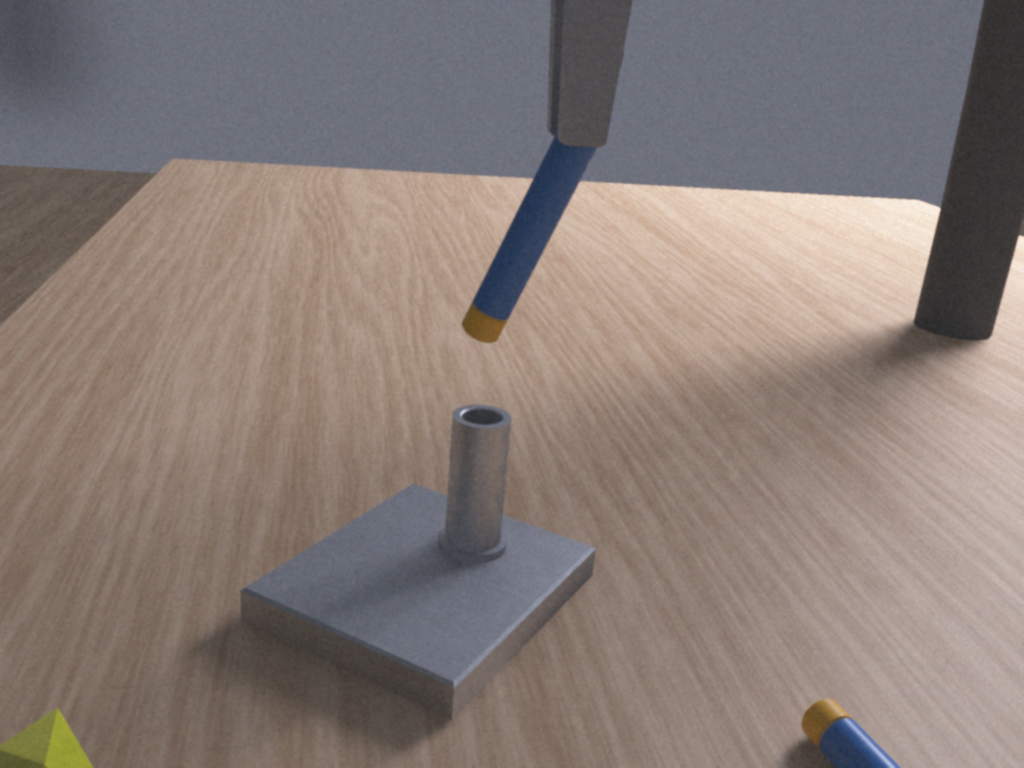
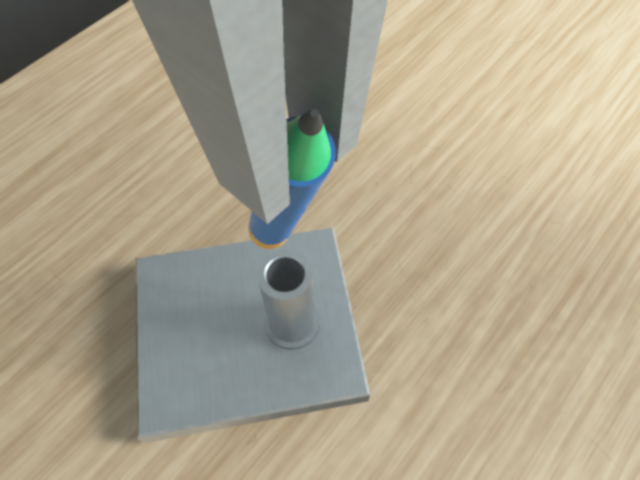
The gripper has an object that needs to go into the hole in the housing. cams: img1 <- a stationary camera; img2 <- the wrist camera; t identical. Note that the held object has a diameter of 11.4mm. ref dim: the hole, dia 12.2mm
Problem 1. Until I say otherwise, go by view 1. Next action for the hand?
Swing the object's rear end 21° left and 5° farther from the camera, pivoting on its bottom. Move the object 3 mm right and 1 mm farther from the camera. Then guide it straight in.
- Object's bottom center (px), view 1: (478, 333)
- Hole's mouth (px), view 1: (482, 416)
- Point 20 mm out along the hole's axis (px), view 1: (486, 352)
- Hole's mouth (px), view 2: (284, 273)
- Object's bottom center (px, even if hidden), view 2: (268, 229)
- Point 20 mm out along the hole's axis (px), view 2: (280, 243)
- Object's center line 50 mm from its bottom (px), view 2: (287, 183)
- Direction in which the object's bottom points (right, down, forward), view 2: [-0.17, 0.18, 0.97]
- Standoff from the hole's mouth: 26 mm
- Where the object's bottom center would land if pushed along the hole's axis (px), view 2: (276, 269)
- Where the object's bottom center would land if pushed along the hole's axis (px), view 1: (472, 416)
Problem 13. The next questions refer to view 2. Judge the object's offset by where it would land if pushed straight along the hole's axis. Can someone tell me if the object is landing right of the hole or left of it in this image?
It's landing left of it.
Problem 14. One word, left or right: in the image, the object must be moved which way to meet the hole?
right
